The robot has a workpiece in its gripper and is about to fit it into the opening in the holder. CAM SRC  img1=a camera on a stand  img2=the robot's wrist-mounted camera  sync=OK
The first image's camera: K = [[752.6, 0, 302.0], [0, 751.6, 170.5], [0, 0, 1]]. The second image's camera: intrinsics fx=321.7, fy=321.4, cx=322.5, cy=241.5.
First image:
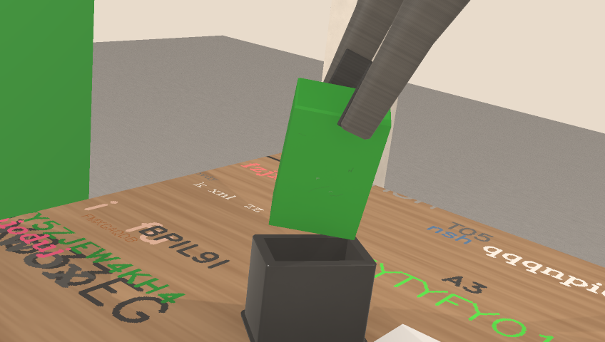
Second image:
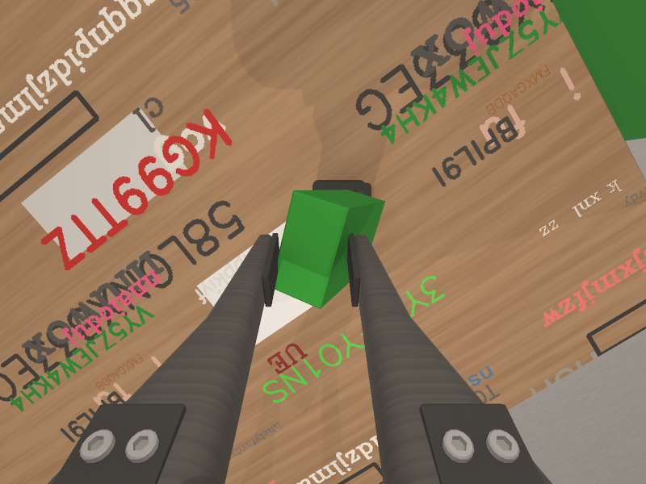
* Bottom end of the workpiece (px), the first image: (312, 217)
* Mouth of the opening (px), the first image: (313, 249)
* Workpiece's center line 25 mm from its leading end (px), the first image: (322, 180)
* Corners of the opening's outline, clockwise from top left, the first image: (263, 238), (348, 238), (364, 260), (275, 261)
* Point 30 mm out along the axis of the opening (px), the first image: (320, 192)
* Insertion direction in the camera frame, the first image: [-0.11, 0.94, 0.31]
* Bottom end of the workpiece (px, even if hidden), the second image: (356, 229)
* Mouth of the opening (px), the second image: (342, 226)
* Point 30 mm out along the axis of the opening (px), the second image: (345, 234)
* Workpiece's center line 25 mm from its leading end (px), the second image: (343, 235)
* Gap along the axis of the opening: 13.8 mm
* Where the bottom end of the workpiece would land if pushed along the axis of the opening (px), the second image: (354, 226)
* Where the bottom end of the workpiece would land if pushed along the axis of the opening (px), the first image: (309, 242)

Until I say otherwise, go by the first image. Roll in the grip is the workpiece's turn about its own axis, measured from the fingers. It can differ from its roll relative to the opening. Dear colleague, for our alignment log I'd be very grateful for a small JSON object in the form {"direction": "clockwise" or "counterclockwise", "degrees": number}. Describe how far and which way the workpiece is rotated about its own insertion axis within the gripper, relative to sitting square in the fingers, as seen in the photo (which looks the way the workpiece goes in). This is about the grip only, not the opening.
{"direction": "clockwise", "degrees": 16}

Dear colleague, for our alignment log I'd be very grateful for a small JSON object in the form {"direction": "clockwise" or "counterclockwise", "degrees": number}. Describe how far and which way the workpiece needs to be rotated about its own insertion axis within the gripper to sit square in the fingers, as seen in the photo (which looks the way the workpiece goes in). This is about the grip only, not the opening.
{"direction": "counterclockwise", "degrees": 16}

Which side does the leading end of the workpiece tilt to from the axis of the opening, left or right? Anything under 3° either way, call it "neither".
Left

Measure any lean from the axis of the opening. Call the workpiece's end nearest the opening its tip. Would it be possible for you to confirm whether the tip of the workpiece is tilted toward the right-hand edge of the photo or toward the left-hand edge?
It is tilted toward the left-hand edge.

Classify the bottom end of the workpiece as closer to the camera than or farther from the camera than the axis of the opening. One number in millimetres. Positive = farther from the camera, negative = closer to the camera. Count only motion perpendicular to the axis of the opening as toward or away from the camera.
7.2

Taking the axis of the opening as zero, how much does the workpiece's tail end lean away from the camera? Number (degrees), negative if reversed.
-21

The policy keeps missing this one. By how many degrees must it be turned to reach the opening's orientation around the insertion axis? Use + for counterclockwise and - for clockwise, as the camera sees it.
15°
